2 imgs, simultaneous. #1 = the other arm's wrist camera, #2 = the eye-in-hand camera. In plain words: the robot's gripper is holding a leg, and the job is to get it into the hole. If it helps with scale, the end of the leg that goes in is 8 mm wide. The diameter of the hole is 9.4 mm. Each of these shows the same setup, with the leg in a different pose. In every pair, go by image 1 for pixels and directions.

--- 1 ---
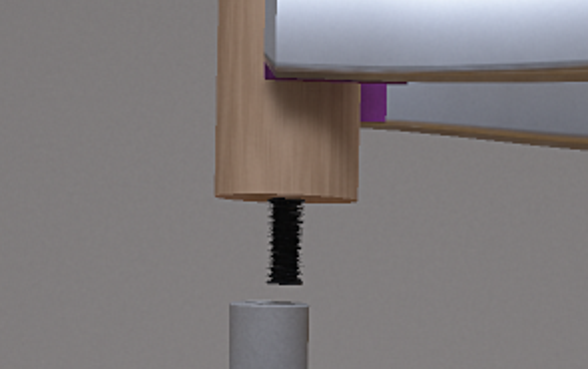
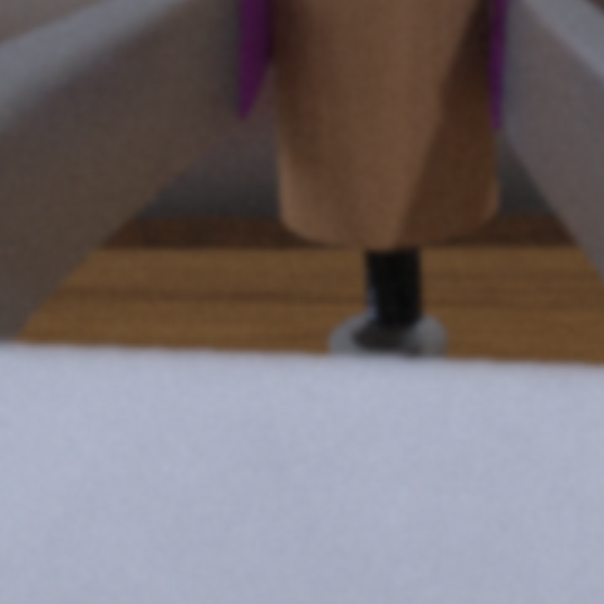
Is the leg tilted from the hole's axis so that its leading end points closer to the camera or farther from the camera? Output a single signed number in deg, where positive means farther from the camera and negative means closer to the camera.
0

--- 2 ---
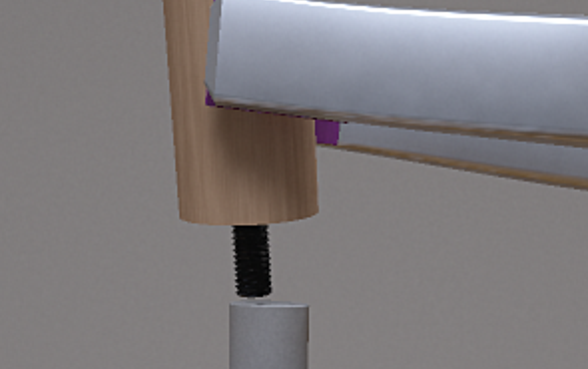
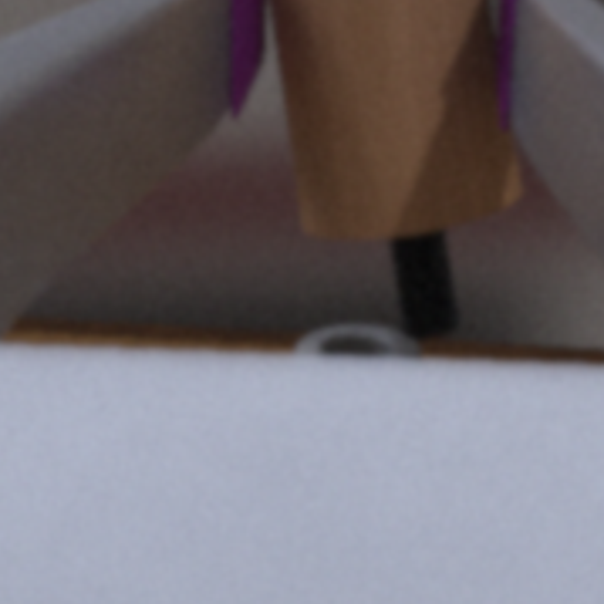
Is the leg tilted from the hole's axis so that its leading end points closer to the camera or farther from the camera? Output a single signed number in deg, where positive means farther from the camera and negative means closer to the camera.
11

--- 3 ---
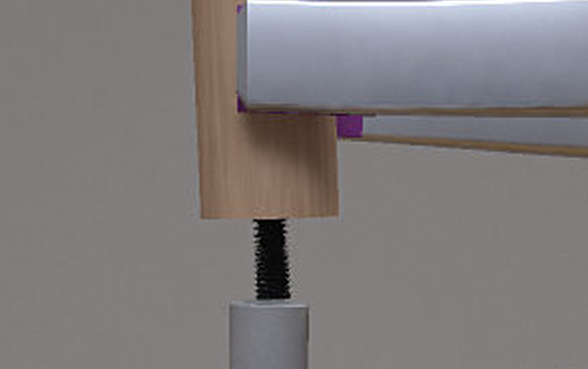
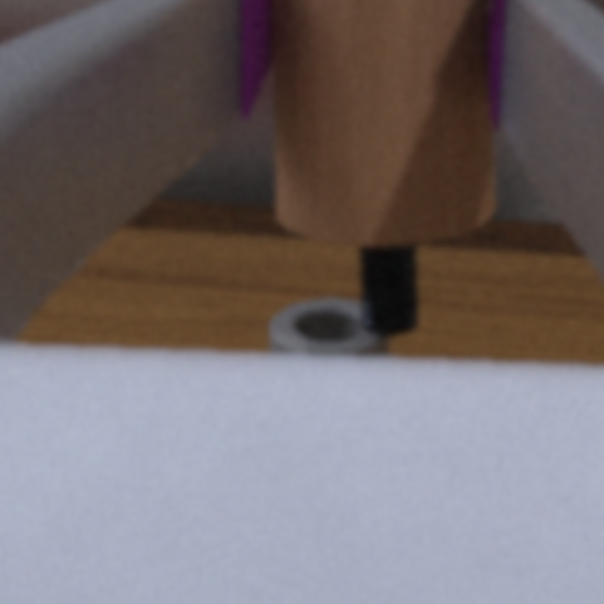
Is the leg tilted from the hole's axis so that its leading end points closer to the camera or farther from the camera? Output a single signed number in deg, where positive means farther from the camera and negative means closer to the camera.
4
